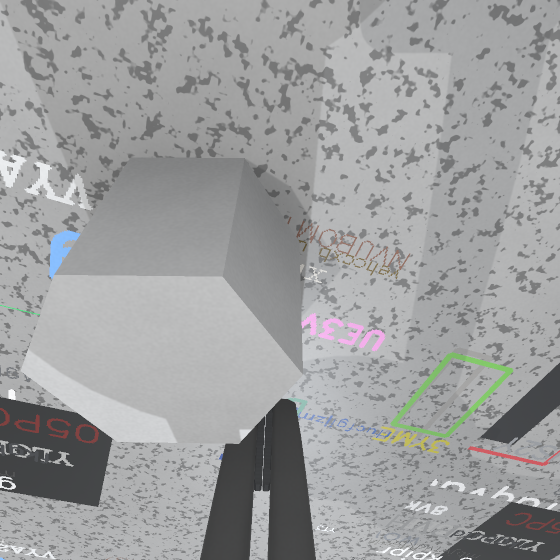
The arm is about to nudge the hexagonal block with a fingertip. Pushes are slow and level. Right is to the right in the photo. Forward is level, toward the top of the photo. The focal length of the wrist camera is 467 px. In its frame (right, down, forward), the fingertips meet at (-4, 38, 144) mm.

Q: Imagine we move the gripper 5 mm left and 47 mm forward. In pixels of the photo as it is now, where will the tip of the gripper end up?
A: (242, 281)

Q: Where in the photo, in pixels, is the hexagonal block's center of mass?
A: (182, 295)

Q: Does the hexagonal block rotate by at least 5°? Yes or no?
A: Yes
